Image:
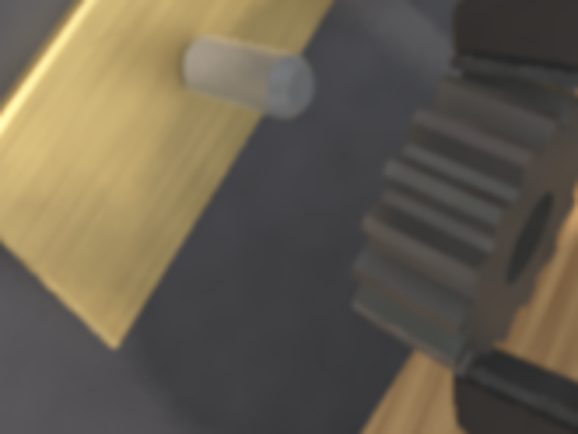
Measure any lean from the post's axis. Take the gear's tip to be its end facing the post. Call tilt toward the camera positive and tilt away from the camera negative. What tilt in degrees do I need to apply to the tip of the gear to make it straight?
-12°
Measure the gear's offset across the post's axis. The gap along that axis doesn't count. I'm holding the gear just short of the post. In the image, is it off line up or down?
down
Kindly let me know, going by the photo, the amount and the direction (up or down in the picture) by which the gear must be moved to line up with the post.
Up, 8 mm
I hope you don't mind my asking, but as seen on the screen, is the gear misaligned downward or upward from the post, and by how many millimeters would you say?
Downward, 8 mm
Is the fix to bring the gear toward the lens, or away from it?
Away from the lens, 21 mm.
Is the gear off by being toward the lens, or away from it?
Toward the lens, 21 mm.
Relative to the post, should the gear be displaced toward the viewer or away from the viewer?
Away from the viewer
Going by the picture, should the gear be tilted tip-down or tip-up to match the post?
tip-down
